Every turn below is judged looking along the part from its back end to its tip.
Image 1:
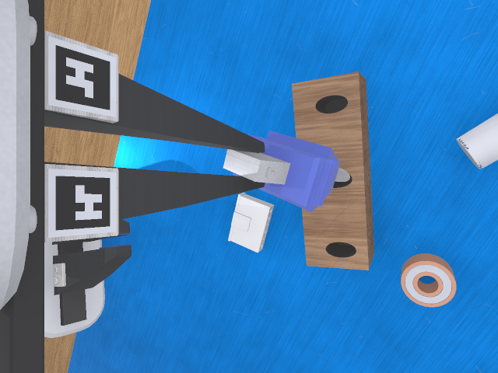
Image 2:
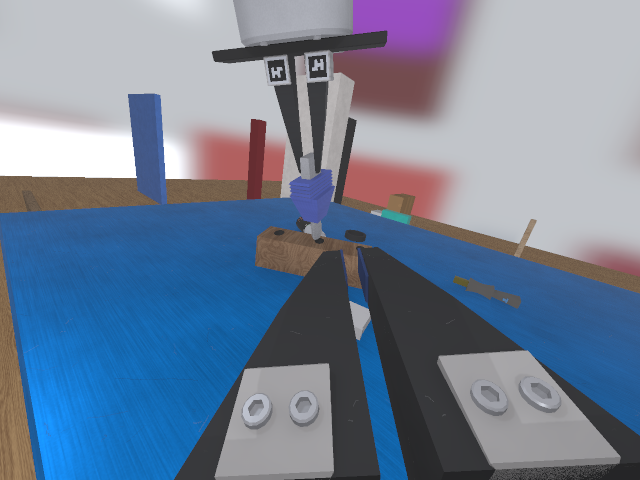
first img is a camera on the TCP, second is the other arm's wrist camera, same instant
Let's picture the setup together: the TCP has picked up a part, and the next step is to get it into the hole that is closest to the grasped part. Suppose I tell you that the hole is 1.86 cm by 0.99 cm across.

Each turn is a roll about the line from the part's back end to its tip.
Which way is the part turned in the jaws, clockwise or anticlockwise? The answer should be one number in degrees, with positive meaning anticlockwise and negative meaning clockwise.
-19
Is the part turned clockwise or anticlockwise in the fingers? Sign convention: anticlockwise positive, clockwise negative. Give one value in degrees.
-19
